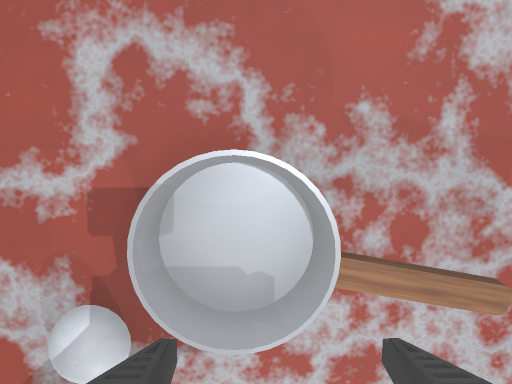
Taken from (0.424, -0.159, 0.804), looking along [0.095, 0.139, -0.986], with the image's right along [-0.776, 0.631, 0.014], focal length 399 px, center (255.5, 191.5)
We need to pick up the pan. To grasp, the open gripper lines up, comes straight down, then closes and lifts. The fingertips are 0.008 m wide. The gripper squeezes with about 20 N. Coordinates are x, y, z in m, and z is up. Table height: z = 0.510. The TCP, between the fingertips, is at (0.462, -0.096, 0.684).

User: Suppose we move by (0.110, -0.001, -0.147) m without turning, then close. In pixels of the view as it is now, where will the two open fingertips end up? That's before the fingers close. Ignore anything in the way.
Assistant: (96, 323) and (190, 323)

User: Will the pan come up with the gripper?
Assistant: No
